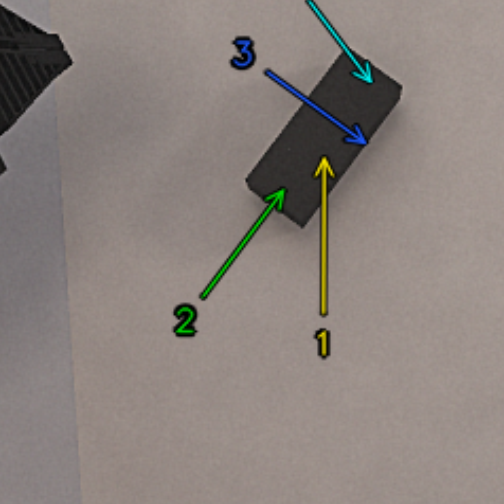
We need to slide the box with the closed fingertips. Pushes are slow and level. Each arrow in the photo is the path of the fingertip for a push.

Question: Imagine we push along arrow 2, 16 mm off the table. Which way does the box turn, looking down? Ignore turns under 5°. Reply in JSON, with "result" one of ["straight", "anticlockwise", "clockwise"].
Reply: {"result": "straight"}
